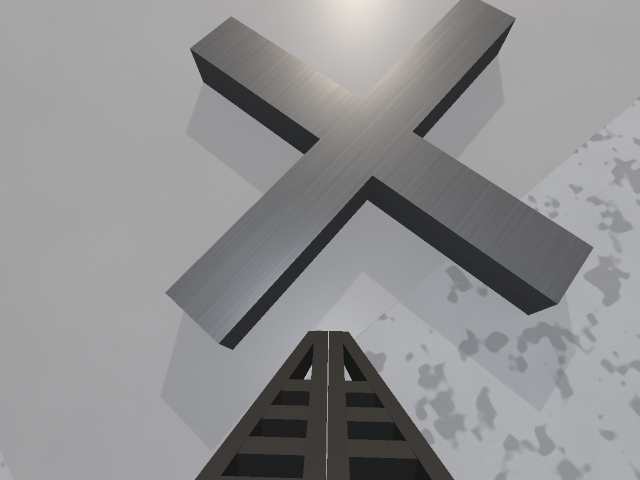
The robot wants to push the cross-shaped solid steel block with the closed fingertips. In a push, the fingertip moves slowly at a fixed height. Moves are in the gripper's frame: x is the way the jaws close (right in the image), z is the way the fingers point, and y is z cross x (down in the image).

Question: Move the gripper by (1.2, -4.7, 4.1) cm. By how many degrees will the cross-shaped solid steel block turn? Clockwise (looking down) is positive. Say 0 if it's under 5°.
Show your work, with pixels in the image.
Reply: The push goes from (328, 339) to (368, 139).
In the image, it goes mostly up.
The center of mass is at (364, 150).
The push's line passes through the center of mass.
Pushing up, through the center of mass, slides it with almost no turn.
Answer: 0
